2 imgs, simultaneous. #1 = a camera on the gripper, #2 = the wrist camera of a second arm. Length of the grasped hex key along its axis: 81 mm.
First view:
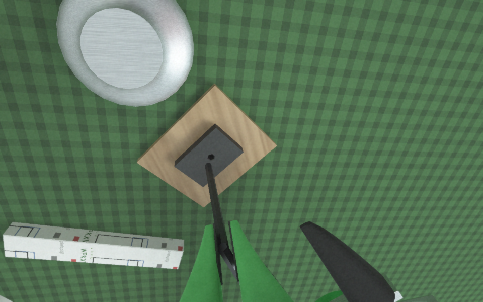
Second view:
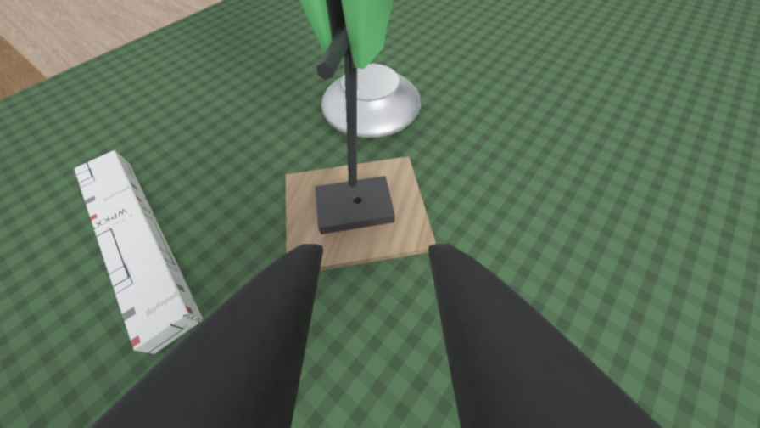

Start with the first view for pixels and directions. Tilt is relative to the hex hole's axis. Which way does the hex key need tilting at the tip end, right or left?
Right

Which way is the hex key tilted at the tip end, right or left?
Left

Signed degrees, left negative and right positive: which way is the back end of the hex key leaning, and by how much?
+2.8°

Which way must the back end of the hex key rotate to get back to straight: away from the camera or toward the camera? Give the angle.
Away from the camera, 4.4°

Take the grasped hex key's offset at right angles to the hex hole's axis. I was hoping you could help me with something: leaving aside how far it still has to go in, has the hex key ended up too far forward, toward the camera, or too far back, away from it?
forward

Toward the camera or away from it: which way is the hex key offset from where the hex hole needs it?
Toward

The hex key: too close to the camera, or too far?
Too close

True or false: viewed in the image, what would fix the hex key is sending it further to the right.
True

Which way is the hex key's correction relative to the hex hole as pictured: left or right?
Right
